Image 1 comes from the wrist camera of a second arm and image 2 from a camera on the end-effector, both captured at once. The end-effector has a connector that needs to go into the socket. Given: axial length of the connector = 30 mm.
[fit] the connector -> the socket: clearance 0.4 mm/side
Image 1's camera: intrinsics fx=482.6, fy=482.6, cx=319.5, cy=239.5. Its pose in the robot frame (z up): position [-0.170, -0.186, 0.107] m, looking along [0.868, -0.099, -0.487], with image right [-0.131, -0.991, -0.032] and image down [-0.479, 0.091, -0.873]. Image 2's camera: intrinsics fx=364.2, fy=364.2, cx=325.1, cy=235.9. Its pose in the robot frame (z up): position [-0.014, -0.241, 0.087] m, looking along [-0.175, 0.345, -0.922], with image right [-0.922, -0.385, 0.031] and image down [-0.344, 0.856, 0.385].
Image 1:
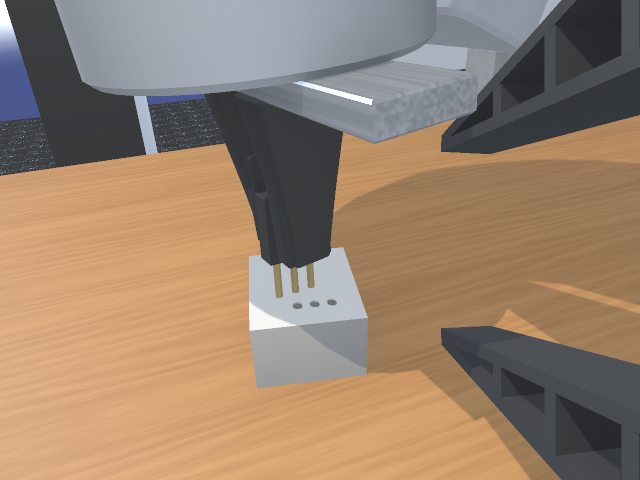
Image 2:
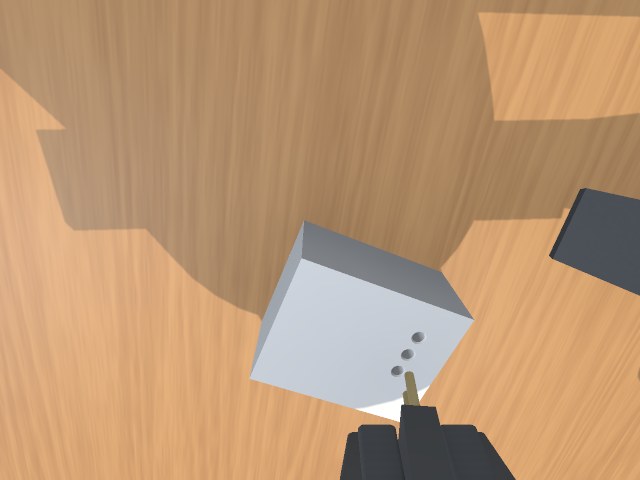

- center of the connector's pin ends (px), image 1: [295, 291]
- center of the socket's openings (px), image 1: [315, 303]
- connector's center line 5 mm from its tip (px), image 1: [294, 275]
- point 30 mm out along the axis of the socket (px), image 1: [311, 211]
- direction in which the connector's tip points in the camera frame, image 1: [0.05, 0.93, 0.37]
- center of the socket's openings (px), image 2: [408, 355]
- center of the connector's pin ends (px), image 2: [407, 394]
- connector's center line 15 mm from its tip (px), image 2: [417, 456]
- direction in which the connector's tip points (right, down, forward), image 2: [0.09, -0.34, 0.94]
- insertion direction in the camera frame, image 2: [-0.03, -0.39, 0.92]
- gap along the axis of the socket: 6 mm
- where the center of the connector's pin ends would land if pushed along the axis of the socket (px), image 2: [401, 374]
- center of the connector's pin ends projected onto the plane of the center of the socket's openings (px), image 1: [296, 307]

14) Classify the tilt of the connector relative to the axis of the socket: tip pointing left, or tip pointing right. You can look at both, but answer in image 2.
right

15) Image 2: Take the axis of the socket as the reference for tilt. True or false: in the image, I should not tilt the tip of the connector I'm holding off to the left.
False

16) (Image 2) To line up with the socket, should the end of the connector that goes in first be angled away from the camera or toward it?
toward

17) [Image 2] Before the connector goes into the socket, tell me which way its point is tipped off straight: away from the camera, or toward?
Away

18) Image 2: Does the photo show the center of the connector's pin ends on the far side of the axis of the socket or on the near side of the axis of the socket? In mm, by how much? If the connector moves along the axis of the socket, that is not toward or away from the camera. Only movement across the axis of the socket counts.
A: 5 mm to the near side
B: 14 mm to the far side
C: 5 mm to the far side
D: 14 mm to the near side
C

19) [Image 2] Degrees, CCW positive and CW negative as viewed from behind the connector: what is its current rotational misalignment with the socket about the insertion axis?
23°

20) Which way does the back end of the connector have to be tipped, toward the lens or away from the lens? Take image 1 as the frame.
Toward the lens

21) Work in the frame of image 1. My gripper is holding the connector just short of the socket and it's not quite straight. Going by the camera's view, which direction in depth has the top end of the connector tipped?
Away from the camera

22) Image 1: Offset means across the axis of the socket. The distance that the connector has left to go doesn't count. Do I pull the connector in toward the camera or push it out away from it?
Push it out away from the camera, 2 mm.

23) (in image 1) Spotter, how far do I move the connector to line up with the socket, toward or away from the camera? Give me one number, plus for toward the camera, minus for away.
-2 mm
